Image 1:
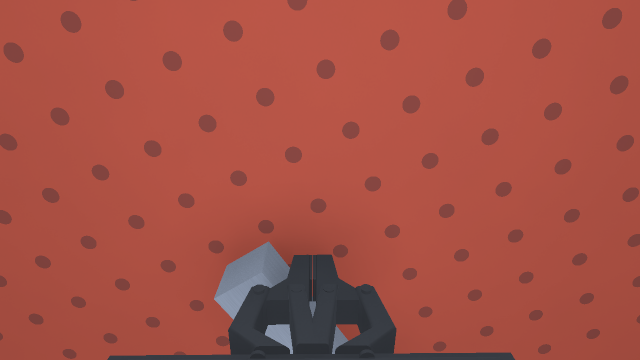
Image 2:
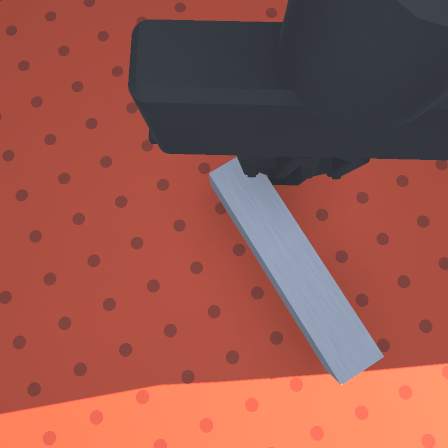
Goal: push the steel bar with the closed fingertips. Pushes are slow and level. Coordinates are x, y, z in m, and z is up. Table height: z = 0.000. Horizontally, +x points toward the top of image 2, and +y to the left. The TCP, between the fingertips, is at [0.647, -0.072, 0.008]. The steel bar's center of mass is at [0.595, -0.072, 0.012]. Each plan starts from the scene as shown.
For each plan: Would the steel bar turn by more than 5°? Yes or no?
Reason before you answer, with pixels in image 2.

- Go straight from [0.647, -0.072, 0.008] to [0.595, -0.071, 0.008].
Center of mass: [287, 261]
Path: [283, 175] to [283, 262]
Looking along the push, its line passes 0.002 m right of the center of mass.
The fingertip meets that side 57° from head-on, so it slides along it, and the force ends up right of the center of mass.
That turns it counterclockwise.
Answer: Yes

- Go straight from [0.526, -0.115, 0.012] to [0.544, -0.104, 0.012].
Center of mass: [287, 261]
Path: [371, 392] to [349, 357]
The line of the push goes through the center of mass.
That leaves almost no lever to turn it.
Answer: No

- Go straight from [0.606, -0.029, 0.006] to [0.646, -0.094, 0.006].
Center of mass: [287, 261]
Path: [211, 243] to [319, 178]
Looking along the push, its line passes 0.032 m left of the center of mass.
Pushing on the left turns it clockwise.
Answer: Yes

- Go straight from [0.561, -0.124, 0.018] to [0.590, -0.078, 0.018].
Center of mass: [287, 261]
Path: [390, 325] to [300, 271]
Looking along the push, its line passes 0.002 m left of the center of mass.
The fingertip meets that side 63° from head-on, so it slides along it, and the force ends up left of the center of mass.
That turns it clockwise.
Answer: Yes

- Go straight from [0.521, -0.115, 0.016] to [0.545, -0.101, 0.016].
Center of mass: [287, 261]
Path: [376, 406] to [347, 357]
The line of the push goes through the center of mass.
That leaves almost no lever to turn it.
Answer: No
